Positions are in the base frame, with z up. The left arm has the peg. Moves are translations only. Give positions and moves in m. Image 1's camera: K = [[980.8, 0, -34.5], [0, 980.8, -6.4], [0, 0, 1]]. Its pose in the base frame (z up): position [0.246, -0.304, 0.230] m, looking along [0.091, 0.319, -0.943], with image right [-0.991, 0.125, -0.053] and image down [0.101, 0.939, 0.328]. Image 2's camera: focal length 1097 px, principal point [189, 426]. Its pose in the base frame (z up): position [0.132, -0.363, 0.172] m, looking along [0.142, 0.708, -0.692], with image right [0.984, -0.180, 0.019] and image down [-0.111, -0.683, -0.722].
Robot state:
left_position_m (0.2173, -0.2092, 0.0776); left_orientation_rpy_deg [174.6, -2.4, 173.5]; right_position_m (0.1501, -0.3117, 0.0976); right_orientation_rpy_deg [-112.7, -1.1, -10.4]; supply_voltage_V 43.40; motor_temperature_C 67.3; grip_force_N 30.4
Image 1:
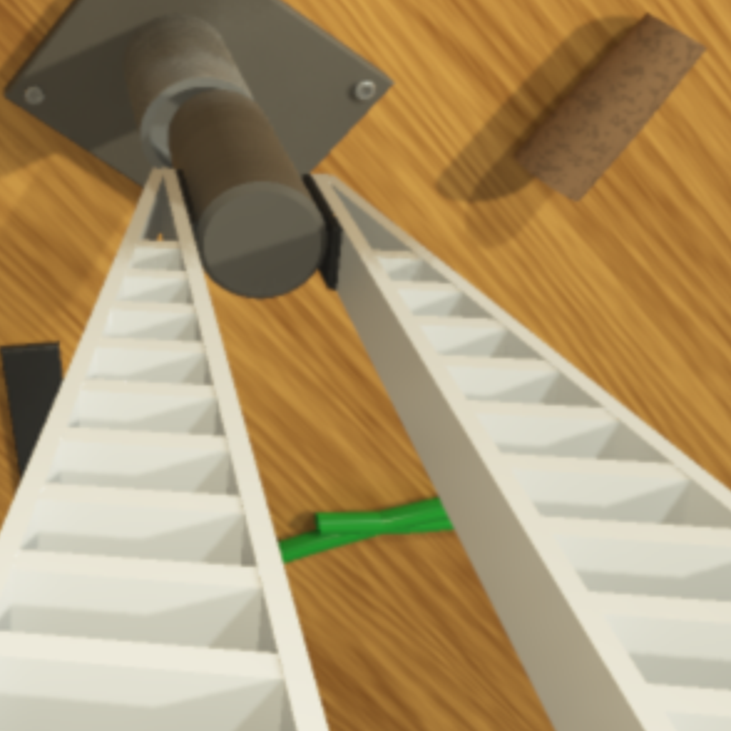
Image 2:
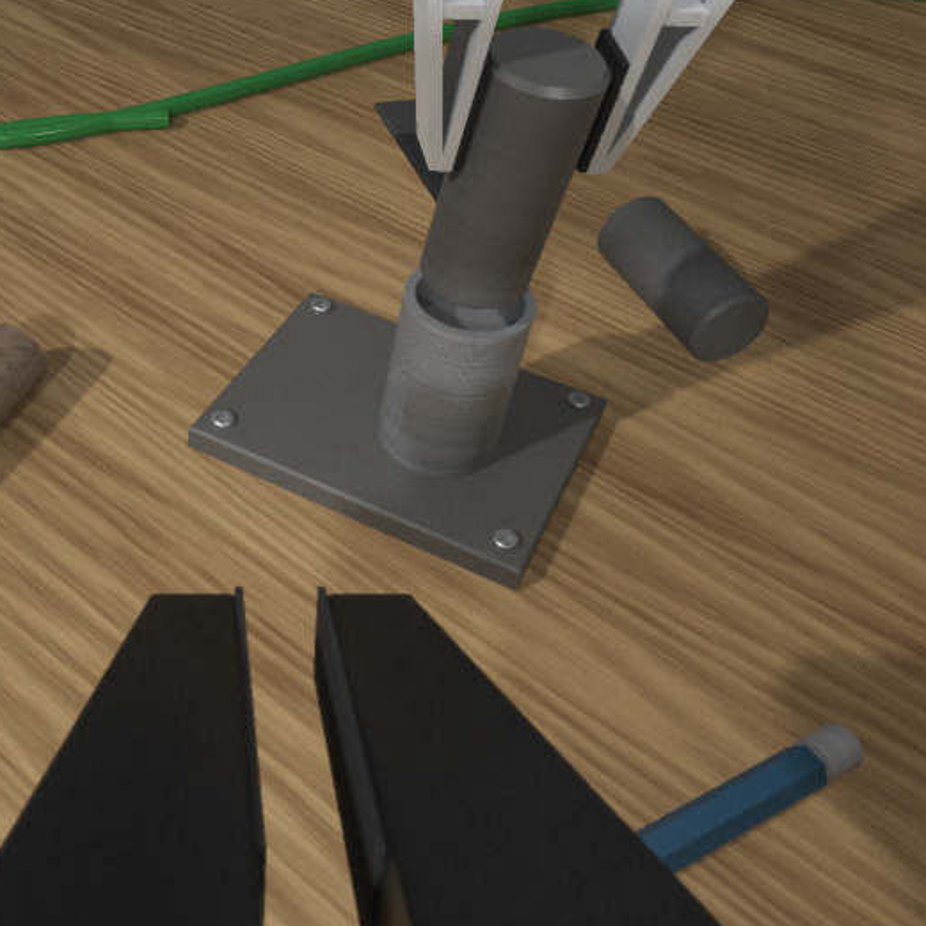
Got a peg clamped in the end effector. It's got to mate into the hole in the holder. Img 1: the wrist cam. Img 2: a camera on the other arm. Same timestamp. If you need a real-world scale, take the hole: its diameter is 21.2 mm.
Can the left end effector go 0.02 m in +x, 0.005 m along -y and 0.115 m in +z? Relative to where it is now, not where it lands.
(0.0200, -0.0050, 0.1150)

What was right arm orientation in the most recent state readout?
[-112.7, -1.1, -10.4]
